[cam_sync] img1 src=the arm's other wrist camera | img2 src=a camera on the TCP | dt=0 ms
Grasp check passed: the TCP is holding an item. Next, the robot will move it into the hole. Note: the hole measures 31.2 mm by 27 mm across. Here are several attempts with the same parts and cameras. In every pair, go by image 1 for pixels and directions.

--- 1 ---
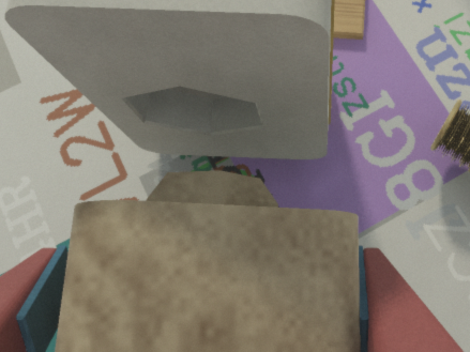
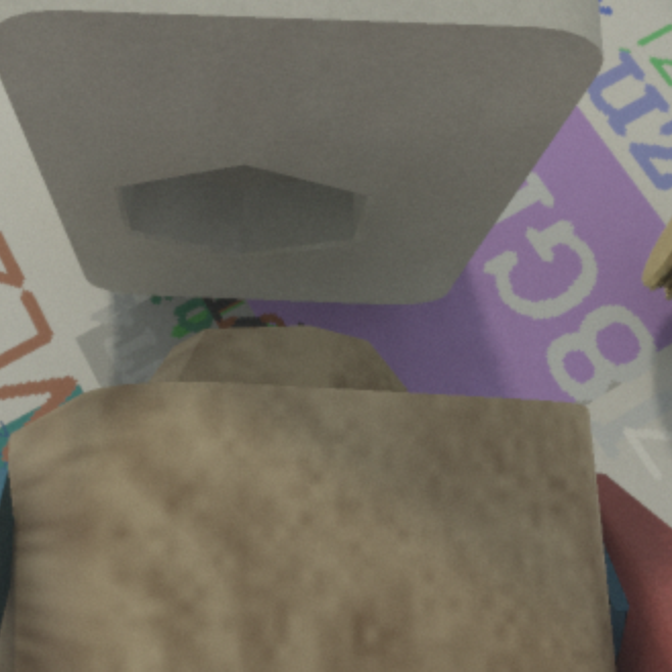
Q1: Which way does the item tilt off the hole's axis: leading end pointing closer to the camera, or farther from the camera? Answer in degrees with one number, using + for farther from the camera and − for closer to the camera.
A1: -1.9
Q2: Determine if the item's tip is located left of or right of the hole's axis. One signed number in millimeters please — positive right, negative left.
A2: 5
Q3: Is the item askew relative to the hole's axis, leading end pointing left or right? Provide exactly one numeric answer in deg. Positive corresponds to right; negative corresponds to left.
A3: -2.8
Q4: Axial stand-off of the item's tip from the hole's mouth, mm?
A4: 13 mm

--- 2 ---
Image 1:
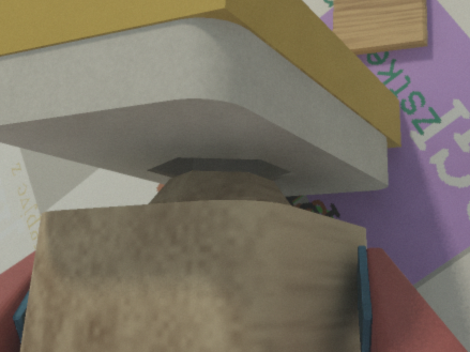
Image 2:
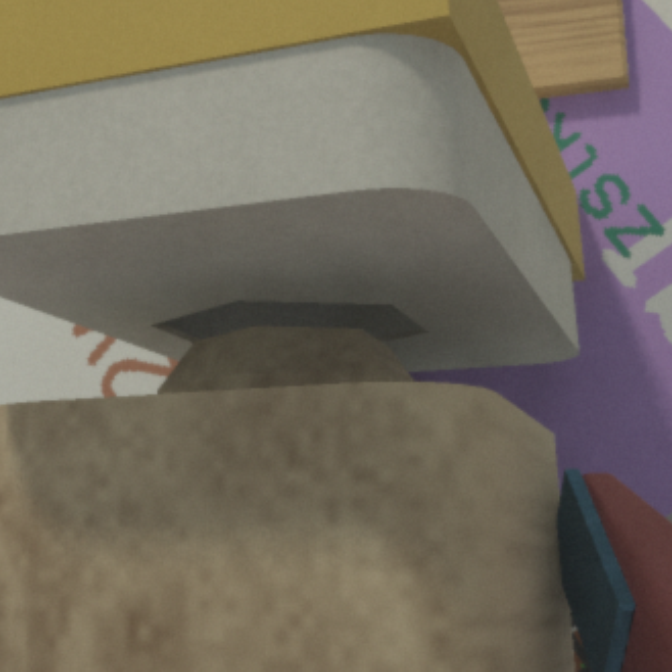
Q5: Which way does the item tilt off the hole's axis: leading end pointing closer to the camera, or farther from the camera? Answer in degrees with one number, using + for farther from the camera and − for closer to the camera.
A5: 0.0
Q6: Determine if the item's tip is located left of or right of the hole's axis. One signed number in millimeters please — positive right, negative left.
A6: 0
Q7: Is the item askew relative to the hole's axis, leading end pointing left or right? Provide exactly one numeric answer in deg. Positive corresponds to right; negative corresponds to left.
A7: 0.1
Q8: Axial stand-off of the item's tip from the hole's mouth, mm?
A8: 2 mm

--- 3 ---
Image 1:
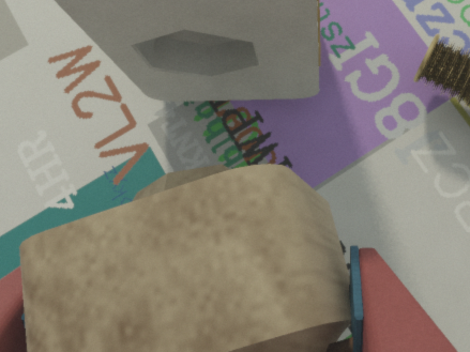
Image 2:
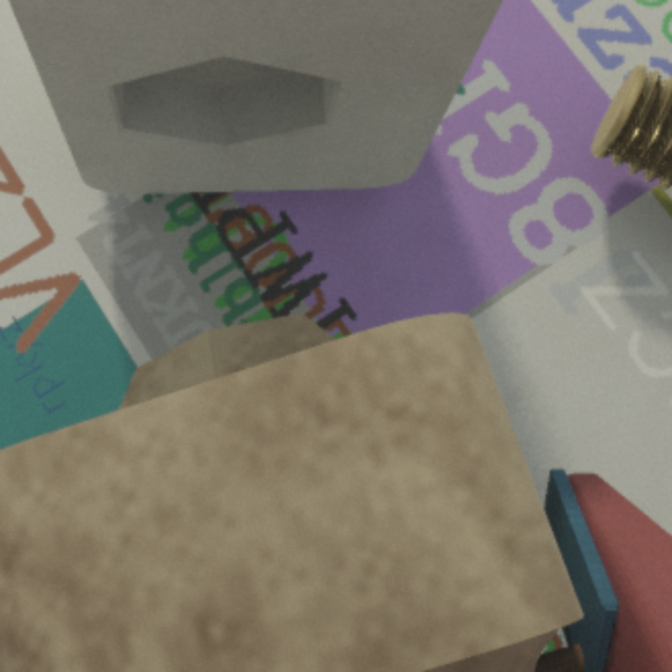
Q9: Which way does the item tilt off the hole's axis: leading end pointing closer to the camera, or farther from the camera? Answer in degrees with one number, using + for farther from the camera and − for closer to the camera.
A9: 8.3
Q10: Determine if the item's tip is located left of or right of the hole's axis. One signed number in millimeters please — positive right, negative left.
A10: -1
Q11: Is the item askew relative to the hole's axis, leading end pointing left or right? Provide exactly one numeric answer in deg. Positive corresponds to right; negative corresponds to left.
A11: -12.7
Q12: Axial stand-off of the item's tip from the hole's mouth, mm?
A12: 31 mm
